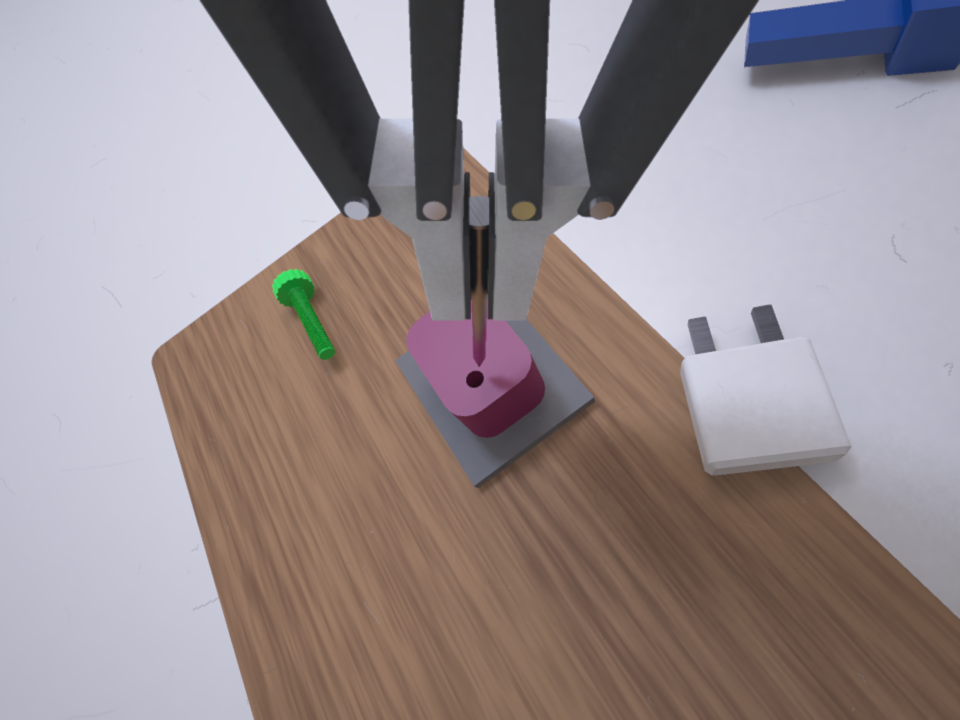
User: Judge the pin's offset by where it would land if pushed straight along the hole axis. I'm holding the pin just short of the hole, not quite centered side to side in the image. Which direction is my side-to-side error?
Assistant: Rightward.

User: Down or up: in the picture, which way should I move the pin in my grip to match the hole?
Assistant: down

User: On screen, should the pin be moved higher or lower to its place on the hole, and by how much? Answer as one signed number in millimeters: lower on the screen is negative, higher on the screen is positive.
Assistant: -2.0 mm

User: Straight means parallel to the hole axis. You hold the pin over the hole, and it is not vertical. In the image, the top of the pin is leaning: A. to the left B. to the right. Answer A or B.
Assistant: B

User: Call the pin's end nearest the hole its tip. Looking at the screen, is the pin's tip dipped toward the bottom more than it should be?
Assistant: Yes

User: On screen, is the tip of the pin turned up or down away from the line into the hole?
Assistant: down
